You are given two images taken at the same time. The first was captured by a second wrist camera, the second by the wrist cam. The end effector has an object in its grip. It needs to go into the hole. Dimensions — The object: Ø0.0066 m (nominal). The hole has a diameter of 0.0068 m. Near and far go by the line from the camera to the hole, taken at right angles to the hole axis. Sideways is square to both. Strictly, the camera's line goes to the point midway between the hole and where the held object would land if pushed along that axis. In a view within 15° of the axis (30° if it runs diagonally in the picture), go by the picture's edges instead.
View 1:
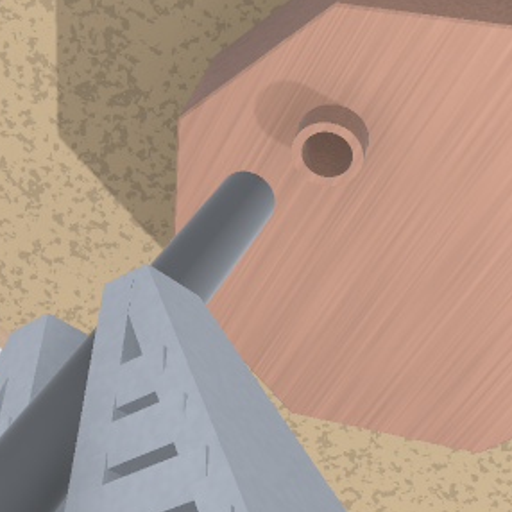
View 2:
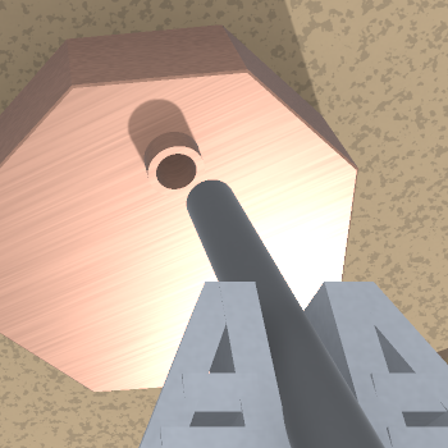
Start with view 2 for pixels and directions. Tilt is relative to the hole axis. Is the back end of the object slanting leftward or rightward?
It slants rightward.
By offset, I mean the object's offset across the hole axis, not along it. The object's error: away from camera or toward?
Toward the camera.
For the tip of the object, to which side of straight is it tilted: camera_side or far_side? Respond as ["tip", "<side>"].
["tip", "far_side"]
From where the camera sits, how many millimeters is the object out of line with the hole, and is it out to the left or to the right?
3 mm, to the right
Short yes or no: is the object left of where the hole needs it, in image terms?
No
